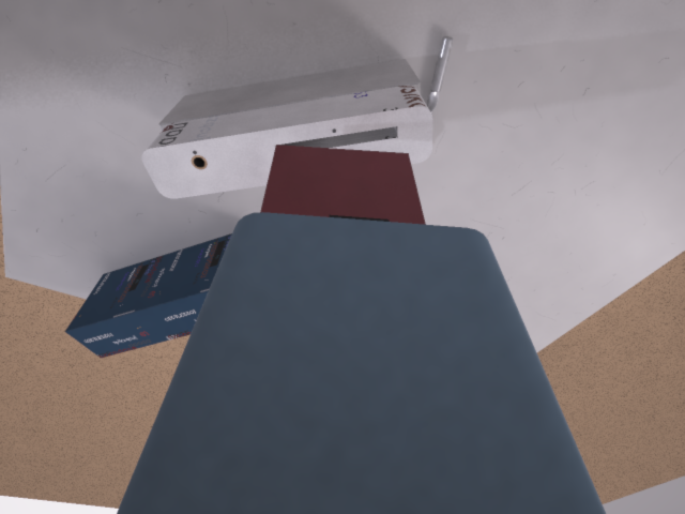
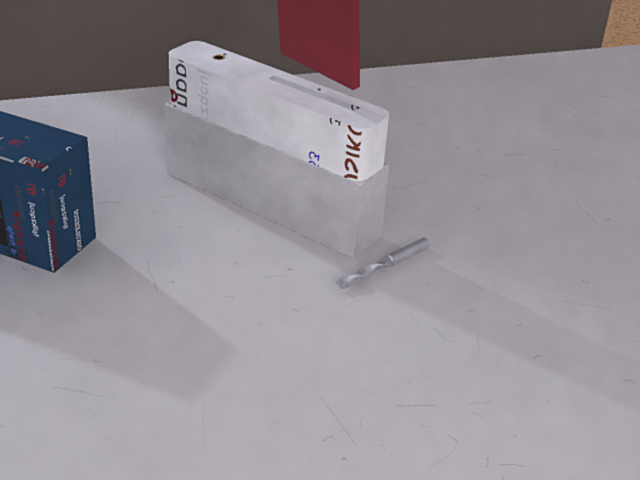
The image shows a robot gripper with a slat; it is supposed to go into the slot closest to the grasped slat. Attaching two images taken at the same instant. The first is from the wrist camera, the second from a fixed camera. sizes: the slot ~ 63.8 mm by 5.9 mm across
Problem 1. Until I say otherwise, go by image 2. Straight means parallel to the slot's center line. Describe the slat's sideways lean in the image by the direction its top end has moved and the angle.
Left, 5°
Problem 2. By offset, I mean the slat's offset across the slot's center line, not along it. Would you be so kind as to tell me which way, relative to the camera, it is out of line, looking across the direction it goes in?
Toward the camera
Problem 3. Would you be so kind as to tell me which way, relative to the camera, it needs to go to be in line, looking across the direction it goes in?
Away from the camera
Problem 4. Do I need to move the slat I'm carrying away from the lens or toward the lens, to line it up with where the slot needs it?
I need to move it away from the lens.
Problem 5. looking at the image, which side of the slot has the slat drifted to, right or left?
right
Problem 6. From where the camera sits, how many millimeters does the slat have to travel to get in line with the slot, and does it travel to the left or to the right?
2.5 mm, to the left
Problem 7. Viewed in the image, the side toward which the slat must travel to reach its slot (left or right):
Left
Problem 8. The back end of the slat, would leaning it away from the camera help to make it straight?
Yes
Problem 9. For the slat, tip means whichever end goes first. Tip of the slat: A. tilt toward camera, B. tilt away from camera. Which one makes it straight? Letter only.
A
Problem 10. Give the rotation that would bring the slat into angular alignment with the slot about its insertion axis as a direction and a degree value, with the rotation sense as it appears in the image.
anticlockwise 12 deg
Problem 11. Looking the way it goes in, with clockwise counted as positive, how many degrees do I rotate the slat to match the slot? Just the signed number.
-12
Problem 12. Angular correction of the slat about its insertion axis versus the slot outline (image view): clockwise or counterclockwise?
counterclockwise
